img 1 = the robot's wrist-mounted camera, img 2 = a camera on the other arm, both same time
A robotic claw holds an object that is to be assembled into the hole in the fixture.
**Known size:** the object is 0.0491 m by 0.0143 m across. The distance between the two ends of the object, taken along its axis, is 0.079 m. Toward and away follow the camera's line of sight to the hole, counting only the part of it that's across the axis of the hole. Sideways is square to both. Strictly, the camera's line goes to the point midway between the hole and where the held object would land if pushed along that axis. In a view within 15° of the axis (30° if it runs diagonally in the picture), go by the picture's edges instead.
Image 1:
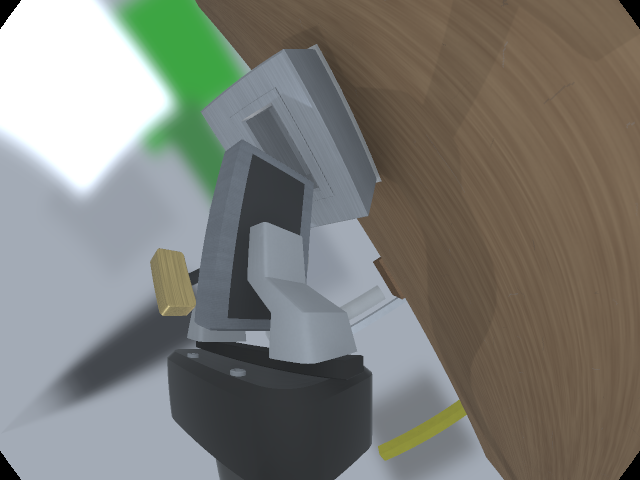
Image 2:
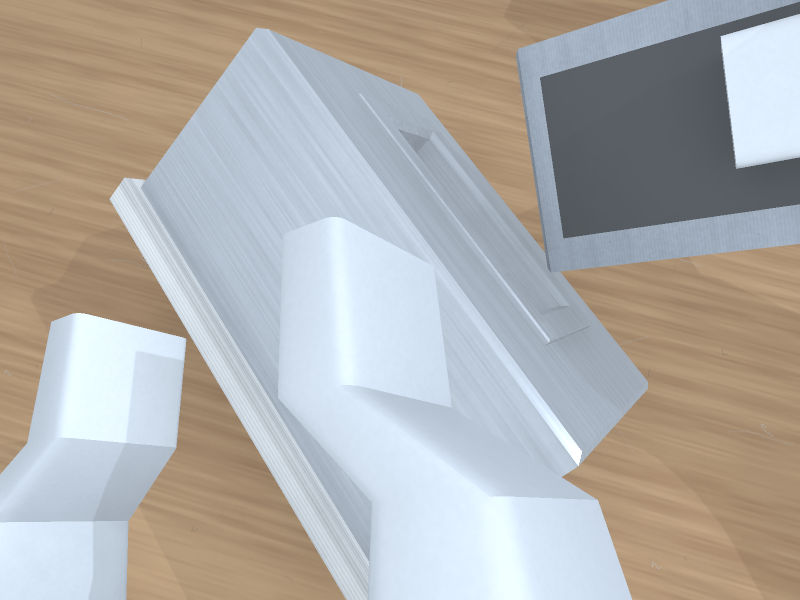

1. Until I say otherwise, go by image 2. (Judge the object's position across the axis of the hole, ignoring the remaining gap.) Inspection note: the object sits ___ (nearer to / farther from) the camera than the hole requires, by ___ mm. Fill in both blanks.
Farther from, 3.7 mm

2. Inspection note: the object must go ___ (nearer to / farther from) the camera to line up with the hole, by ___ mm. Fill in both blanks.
Nearer to, 3.7 mm

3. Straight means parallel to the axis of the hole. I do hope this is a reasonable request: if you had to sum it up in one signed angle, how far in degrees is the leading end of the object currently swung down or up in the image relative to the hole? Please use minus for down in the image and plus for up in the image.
+30°

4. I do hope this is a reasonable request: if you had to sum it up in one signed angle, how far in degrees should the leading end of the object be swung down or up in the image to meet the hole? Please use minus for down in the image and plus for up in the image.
-30°

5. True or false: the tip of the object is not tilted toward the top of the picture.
False

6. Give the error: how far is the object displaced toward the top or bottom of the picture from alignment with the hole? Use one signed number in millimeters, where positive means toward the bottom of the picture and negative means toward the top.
+1.2 mm

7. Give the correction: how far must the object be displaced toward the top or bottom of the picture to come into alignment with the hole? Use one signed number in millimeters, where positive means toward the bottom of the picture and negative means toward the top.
-1.2 mm

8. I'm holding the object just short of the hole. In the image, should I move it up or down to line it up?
up

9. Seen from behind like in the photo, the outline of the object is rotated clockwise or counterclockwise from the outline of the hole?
counterclockwise

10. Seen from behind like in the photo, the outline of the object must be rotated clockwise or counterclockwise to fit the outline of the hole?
clockwise

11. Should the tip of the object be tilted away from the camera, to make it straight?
No

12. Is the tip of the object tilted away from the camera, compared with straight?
Yes

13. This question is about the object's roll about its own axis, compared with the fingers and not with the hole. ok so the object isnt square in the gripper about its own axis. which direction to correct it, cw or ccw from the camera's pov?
cw

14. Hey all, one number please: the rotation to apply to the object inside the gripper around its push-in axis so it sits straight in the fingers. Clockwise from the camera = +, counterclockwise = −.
2°

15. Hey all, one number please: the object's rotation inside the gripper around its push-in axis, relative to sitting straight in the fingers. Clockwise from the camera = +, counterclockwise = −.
-2°
